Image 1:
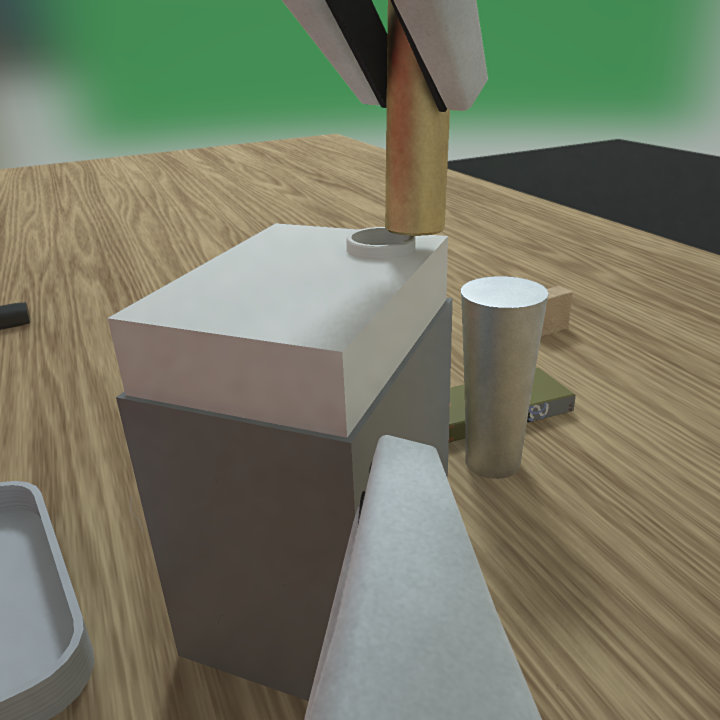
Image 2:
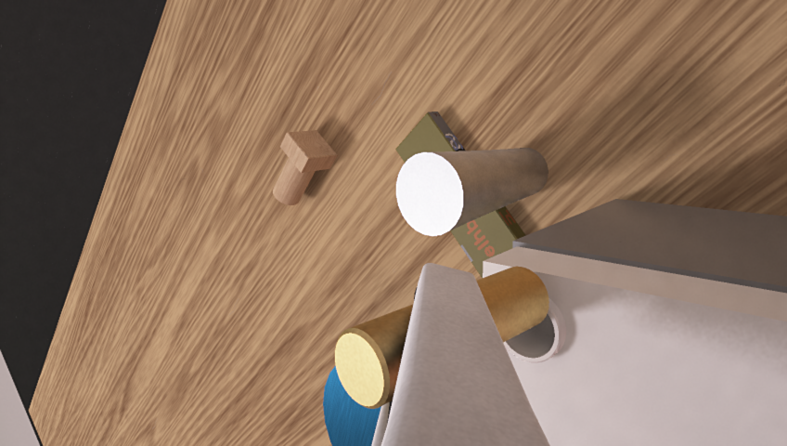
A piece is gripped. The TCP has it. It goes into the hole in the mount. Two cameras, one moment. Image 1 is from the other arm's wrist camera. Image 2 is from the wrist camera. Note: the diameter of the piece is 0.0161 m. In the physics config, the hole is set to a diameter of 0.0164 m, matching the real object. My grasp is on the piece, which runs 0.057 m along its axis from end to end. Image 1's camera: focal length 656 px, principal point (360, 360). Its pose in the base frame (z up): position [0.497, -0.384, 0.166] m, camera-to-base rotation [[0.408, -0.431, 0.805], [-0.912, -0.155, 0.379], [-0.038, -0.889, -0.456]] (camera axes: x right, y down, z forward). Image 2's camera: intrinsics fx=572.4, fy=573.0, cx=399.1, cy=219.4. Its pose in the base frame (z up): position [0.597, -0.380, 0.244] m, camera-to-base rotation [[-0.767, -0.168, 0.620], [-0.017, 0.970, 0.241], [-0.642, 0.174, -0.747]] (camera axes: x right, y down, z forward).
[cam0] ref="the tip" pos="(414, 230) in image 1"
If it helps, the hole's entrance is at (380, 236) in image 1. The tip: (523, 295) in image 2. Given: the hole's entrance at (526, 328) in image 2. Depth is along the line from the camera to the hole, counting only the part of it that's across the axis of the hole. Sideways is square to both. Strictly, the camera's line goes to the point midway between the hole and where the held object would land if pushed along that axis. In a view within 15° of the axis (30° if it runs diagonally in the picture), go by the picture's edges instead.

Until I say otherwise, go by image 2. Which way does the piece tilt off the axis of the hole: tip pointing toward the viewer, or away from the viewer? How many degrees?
Toward, 4.2°
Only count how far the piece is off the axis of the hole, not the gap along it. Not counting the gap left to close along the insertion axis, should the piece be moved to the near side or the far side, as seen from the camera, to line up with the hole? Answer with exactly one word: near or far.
far
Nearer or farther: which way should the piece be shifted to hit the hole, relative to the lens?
Farther
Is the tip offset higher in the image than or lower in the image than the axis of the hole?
Higher
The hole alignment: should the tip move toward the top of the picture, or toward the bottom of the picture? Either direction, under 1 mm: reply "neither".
Down
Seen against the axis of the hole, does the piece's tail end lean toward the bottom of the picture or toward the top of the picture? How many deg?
Up, 3.6°
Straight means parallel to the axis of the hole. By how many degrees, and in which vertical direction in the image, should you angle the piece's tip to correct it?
3.6° up
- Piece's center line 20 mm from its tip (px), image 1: (416, 153)
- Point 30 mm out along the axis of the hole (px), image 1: (377, 122)
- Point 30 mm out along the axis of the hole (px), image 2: (463, 369)
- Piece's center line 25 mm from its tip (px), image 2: (462, 323)
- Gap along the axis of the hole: 2.3 mm
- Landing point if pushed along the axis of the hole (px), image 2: (527, 293)
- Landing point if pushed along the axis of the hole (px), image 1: (414, 238)
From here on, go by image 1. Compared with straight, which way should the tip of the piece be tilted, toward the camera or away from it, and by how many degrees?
Away from the camera, 5.2°
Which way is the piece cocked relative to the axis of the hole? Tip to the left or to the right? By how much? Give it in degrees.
Left, 1.8°
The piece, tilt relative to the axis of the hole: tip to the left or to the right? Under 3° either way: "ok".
ok
